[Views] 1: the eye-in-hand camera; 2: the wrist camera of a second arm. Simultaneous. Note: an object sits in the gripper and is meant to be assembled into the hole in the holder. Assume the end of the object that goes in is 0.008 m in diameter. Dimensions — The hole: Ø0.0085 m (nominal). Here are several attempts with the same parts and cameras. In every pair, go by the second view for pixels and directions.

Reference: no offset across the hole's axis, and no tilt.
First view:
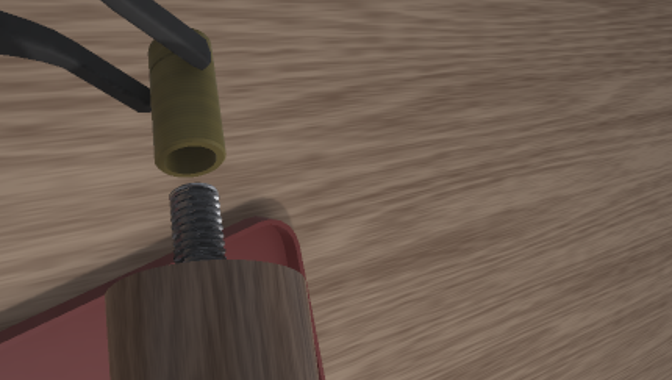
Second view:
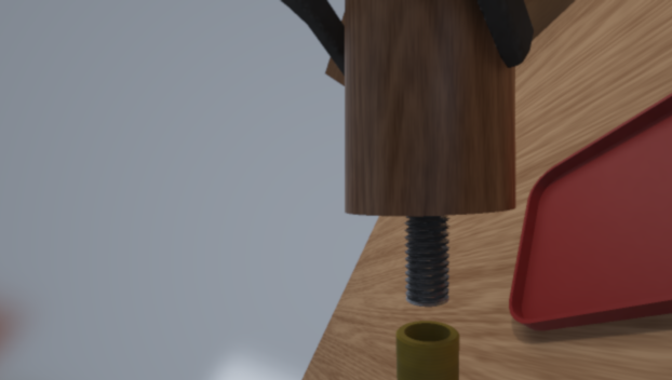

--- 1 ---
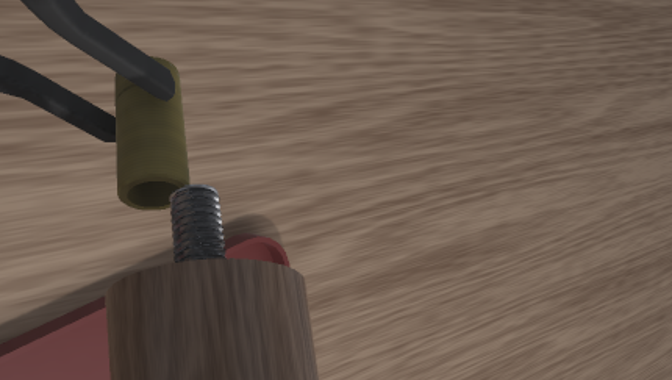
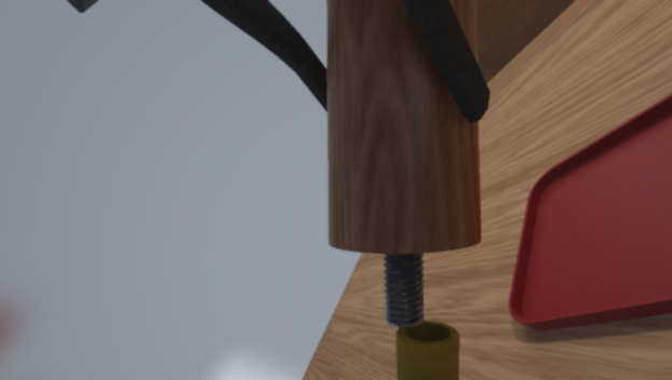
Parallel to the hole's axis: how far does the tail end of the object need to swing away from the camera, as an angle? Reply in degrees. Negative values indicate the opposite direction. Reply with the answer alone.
0
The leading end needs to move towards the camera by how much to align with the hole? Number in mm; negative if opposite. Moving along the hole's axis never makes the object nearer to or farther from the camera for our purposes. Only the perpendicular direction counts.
+5
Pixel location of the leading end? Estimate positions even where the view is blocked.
(404, 321)
